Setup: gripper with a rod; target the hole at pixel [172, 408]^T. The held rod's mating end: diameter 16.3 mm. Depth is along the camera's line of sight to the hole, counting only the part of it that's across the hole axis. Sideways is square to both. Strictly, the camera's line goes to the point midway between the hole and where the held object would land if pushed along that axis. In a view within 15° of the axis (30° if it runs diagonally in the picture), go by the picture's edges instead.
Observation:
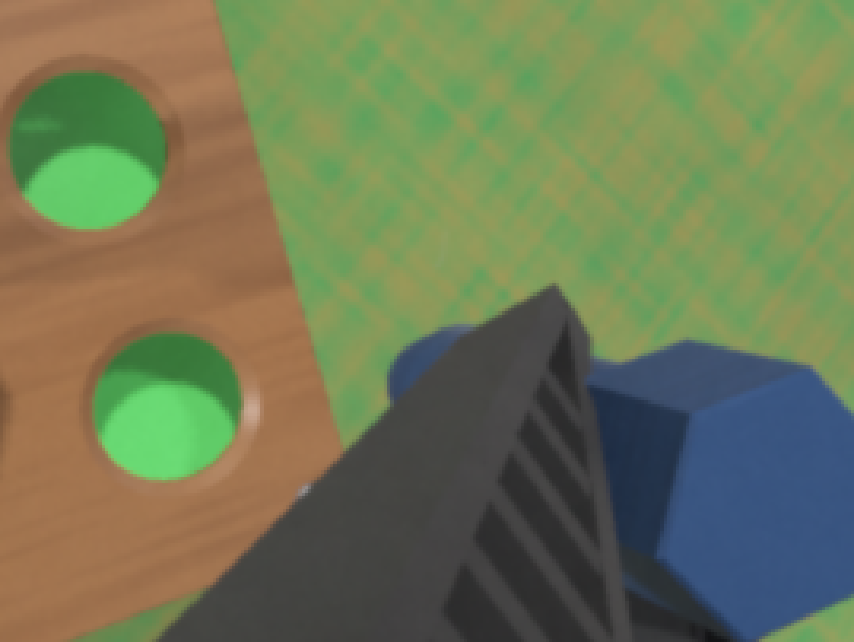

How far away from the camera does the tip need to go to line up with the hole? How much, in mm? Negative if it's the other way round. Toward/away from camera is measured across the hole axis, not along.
-23.4
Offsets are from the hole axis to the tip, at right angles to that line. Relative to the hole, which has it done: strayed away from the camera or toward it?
away
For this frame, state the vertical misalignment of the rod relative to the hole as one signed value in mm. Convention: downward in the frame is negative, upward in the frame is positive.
+15.3 mm
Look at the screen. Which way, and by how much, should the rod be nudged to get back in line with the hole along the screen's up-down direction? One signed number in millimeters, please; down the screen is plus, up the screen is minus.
+15.3 mm
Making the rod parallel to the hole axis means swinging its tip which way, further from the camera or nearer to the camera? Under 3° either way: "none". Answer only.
none
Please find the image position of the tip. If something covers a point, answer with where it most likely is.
(428, 383)
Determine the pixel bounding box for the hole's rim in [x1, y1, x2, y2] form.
[95, 333, 246, 482]
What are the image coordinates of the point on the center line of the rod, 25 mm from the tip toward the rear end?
(516, 414)
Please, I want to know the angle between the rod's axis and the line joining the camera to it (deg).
23.5
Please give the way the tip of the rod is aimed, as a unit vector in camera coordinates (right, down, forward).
[-0.46, -0.14, 0.88]
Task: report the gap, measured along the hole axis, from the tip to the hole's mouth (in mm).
13.3
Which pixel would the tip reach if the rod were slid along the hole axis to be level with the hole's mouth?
(389, 369)
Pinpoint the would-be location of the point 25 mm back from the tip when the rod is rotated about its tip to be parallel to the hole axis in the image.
(516, 414)
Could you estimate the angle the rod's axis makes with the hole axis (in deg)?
0.1
